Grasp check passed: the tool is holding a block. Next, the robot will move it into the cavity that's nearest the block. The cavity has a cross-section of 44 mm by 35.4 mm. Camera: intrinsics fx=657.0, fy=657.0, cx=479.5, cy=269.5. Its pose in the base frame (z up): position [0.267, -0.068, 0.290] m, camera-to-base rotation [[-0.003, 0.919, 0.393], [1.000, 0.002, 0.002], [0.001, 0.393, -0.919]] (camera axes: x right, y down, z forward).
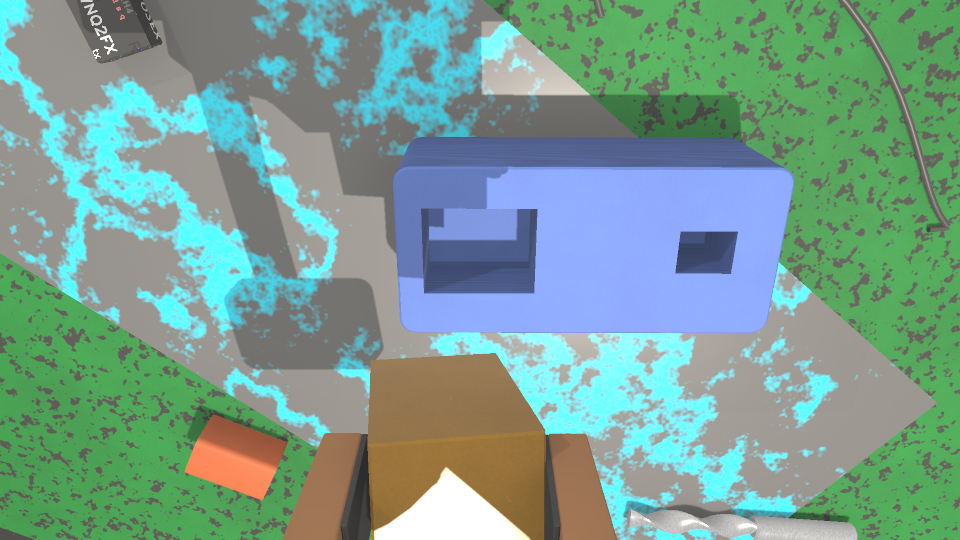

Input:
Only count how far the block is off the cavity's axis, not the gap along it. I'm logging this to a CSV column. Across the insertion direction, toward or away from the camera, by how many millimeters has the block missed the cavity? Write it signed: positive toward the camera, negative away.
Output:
-21.0
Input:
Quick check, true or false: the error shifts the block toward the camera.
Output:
False
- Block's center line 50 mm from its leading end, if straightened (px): [421, 527]
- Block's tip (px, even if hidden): [435, 401]
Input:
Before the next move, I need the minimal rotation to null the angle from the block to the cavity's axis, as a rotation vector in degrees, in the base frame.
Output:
[9, 15, 0]
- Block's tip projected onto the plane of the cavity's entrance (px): [446, 299]
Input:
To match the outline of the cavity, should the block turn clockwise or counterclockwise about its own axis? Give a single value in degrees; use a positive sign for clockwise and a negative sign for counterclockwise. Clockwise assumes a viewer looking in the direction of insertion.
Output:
0
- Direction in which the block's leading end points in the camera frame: [-0.15, -0.15, 0.98]
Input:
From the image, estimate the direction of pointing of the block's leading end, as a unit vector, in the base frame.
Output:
[0.25, -0.15, -0.96]
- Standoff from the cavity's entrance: 71.1 mm
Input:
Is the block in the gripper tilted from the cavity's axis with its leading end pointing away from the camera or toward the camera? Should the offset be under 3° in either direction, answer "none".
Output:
Away
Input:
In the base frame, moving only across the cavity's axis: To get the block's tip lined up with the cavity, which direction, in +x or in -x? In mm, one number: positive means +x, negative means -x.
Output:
-20.2
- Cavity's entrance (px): [479, 252]
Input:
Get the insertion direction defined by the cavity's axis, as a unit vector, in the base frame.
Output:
[0.00, 0.00, -1.00]
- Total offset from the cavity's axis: 24.1 mm
